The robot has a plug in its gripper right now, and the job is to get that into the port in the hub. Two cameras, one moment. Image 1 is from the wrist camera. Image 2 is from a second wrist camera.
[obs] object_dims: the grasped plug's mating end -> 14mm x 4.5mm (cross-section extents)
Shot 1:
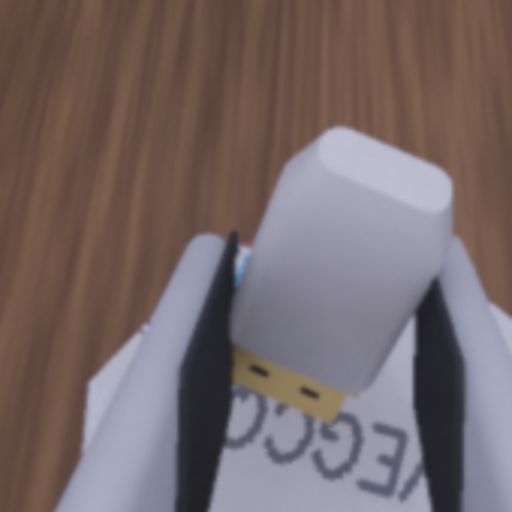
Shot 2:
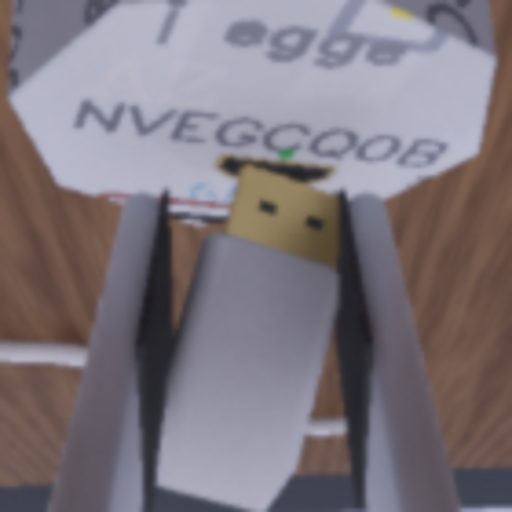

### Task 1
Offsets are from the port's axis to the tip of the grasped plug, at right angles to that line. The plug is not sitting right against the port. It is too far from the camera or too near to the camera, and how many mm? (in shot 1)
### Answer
Too near to the camera, by 4.3 mm.
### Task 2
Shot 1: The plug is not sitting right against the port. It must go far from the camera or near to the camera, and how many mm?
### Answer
Far from the camera, by 4.3 mm.
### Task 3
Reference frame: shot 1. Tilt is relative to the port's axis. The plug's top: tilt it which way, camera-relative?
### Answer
Toward the camera.
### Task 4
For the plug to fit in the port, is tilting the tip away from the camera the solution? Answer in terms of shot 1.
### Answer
Yes
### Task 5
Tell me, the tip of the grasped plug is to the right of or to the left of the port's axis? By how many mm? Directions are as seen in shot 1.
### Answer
Left, 3.3 mm
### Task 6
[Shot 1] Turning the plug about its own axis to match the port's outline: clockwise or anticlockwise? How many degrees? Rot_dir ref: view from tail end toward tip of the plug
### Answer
Anticlockwise, 1°
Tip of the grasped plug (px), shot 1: (281, 384)
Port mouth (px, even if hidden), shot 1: (304, 353)
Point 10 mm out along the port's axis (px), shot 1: (300, 324)
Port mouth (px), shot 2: (273, 170)
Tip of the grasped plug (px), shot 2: (294, 184)
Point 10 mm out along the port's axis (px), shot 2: (277, 242)
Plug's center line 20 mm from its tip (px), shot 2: (251, 341)
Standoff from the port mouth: 4.4 mm
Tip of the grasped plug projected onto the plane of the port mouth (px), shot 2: (292, 152)
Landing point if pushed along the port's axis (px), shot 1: (283, 395)
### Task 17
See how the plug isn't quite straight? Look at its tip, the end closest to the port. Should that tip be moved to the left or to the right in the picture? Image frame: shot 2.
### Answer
Left
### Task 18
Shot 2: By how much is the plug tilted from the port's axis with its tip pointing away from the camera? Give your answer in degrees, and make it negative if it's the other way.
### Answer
-12
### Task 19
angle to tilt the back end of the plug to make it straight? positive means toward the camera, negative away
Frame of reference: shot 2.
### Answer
+12°
